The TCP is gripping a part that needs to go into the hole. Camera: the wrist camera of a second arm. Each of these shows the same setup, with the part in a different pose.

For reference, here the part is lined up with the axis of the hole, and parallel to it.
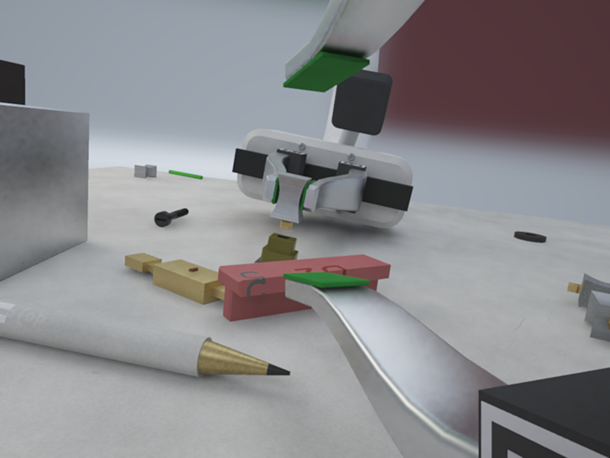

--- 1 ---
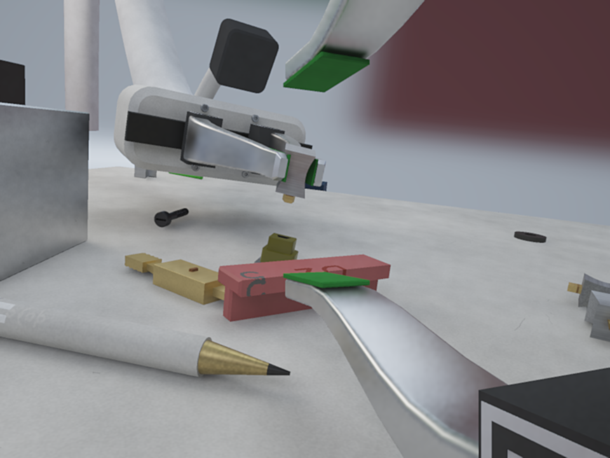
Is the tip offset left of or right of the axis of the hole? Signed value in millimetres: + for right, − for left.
-1.1
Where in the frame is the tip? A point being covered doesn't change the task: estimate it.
(287, 201)
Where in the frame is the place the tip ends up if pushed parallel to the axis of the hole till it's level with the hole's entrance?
(281, 236)
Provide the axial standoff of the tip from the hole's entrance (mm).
17.2 mm

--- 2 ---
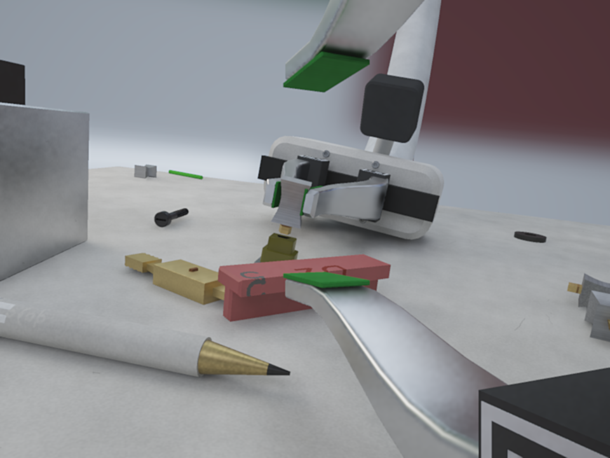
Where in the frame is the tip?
(284, 233)
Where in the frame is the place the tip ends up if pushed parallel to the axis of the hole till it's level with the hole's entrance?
(283, 238)
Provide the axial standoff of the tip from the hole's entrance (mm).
2.6 mm

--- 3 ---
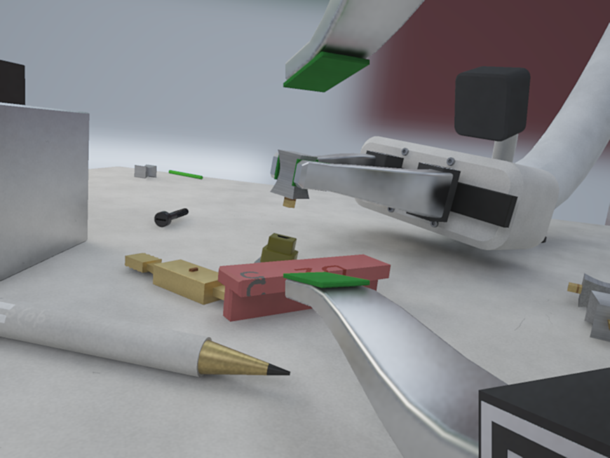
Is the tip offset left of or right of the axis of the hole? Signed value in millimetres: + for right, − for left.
-0.8
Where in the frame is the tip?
(287, 206)
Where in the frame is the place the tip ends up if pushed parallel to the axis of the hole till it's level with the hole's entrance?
(281, 236)
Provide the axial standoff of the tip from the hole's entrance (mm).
14.8 mm

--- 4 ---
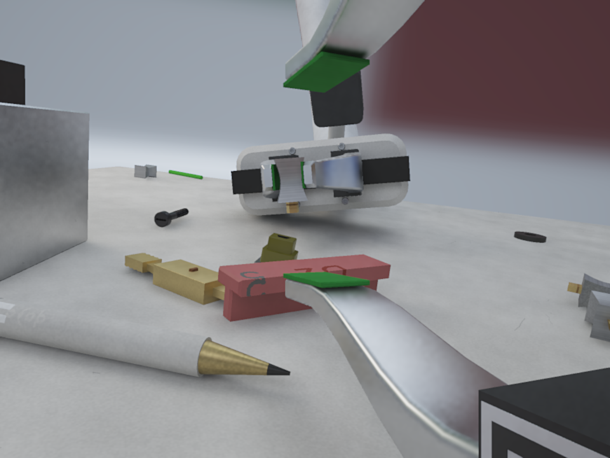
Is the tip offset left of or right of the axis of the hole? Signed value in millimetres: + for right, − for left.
2.4
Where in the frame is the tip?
(293, 212)
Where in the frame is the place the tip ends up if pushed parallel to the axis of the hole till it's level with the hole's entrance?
(288, 236)
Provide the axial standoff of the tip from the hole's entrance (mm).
12.2 mm

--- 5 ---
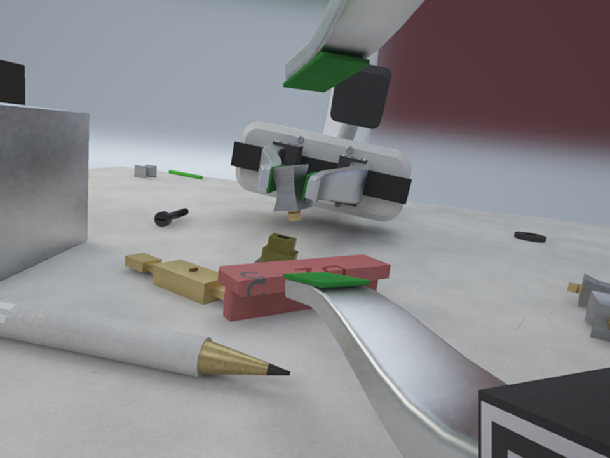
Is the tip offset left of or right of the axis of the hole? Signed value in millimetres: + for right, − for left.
3.7
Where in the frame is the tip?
(294, 220)
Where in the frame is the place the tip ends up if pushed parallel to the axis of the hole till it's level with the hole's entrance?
(290, 238)
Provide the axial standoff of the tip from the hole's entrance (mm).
9.2 mm

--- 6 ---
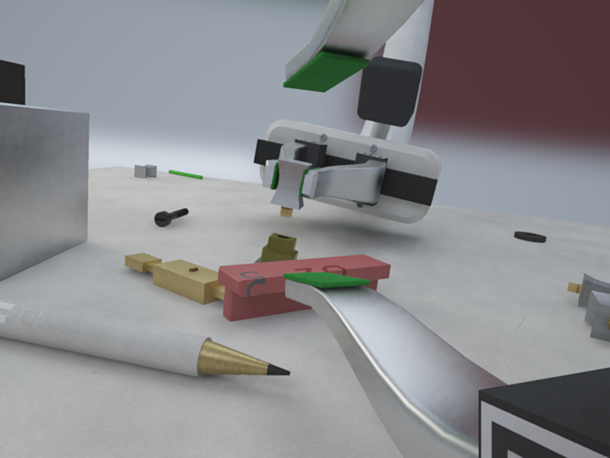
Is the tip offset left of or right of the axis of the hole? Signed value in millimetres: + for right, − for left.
-1.2
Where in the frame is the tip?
(284, 216)
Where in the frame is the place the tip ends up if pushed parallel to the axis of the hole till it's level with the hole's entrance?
(280, 238)
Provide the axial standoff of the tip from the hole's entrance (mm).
11.3 mm

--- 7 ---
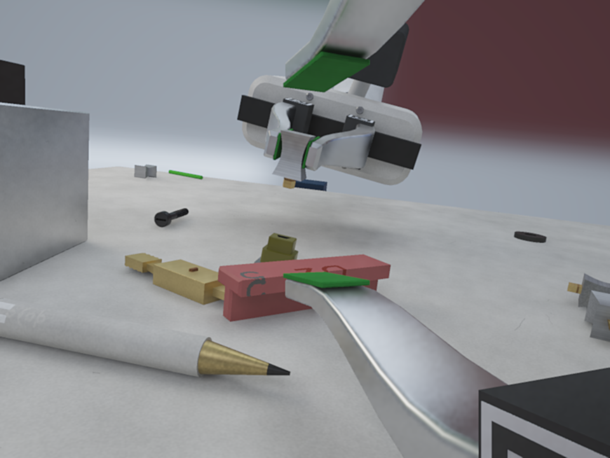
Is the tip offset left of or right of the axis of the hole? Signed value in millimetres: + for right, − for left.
-2.7
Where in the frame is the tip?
(287, 187)
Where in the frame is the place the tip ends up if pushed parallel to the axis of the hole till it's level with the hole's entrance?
(277, 235)
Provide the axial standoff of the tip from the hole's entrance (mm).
23.9 mm
